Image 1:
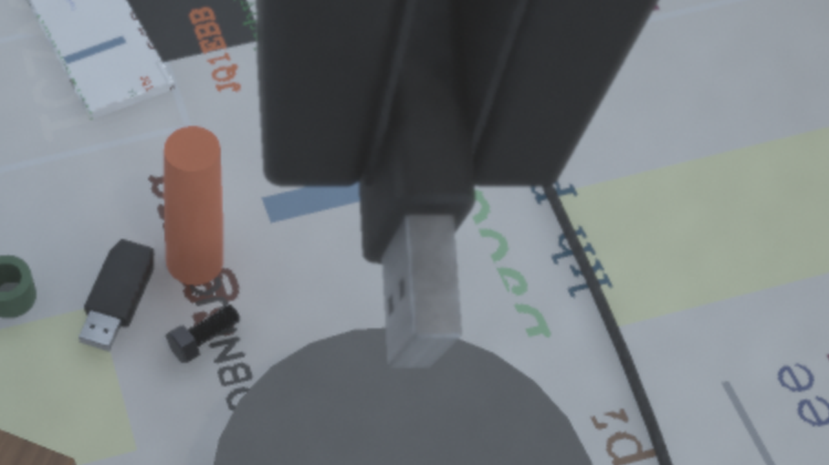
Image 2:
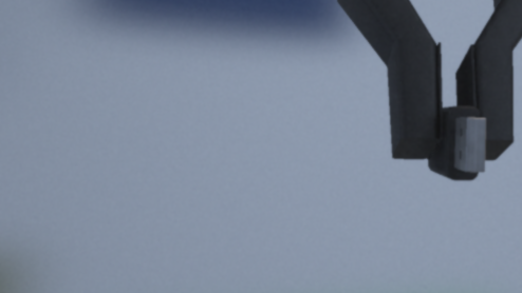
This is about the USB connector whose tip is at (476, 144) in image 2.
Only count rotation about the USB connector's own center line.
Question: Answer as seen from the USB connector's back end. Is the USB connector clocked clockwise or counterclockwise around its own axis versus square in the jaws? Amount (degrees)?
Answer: 0°
